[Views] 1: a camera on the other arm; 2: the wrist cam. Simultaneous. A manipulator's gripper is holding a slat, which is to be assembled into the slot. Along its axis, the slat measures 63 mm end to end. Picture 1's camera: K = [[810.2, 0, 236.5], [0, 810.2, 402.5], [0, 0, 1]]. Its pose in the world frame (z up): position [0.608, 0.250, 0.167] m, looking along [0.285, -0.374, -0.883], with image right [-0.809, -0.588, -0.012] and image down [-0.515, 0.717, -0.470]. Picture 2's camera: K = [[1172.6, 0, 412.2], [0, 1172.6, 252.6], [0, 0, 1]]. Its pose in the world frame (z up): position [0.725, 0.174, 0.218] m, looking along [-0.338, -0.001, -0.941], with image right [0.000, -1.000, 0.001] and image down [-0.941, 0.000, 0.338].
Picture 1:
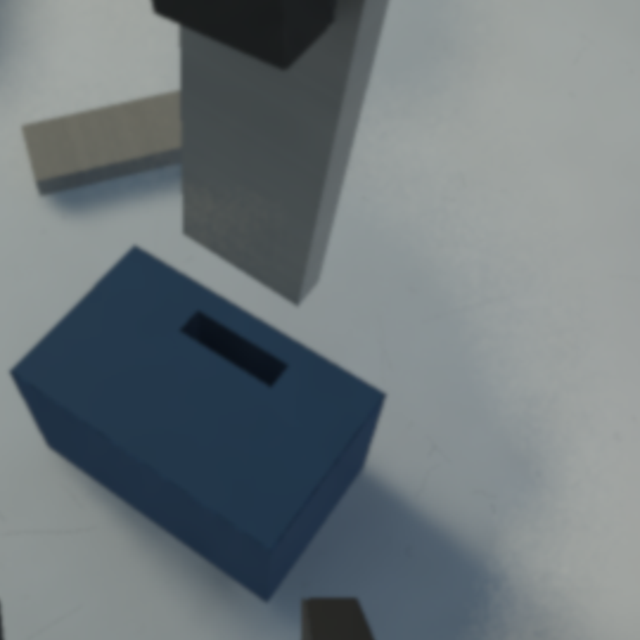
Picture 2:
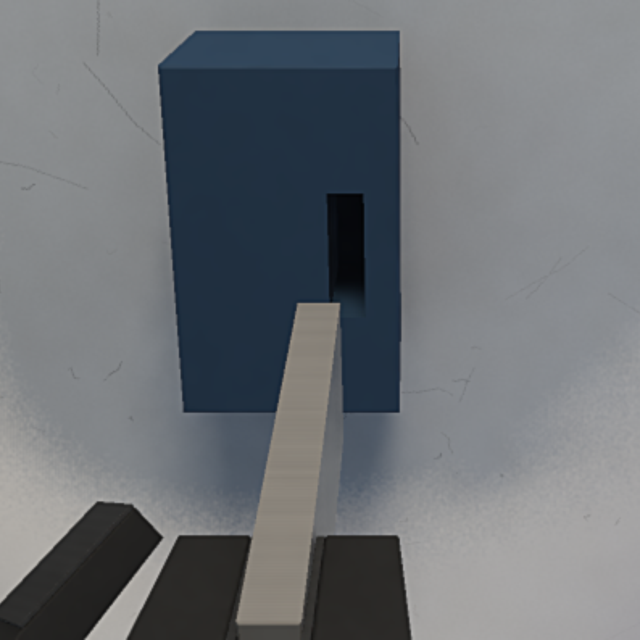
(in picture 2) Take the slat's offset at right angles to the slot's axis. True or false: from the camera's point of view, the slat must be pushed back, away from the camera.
False
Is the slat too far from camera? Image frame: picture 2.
Yes
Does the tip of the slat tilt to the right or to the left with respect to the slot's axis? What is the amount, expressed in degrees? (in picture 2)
1 degree left
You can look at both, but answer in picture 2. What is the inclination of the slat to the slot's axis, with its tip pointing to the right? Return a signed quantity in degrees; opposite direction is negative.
-1
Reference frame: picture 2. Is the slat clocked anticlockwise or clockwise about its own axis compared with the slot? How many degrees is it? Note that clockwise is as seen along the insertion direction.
0 degrees
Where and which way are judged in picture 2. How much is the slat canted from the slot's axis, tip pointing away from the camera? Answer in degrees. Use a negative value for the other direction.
-4
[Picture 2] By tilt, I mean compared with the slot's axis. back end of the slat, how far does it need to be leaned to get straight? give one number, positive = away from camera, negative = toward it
-4°
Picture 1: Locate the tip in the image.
(250, 258)
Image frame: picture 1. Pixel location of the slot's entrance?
(233, 347)
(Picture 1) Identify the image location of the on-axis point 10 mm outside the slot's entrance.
(232, 318)
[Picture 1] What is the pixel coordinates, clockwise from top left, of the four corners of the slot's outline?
(197, 309), (289, 365), (271, 388), (178, 330)
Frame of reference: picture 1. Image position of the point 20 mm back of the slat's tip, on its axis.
(259, 168)
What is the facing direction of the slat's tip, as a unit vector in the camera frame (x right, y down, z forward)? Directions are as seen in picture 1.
[-0.05, 0.43, 0.90]
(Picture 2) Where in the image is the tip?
(321, 371)
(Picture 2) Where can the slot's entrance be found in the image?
(346, 256)
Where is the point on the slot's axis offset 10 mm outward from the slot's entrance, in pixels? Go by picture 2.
(343, 278)
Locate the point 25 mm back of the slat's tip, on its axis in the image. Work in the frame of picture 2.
(307, 473)
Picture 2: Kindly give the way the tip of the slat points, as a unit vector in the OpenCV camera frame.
[0.00, -0.41, 0.91]
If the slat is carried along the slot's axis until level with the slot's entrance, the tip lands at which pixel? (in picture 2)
(335, 285)
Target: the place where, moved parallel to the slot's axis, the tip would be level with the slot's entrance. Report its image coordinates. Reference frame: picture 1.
(249, 368)
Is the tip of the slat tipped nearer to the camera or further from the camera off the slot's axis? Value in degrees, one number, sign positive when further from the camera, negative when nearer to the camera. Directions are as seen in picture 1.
2
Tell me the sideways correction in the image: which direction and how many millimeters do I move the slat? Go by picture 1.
Left, 3.0 mm
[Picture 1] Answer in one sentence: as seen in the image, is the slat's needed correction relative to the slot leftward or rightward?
Its needed correction is leftward.
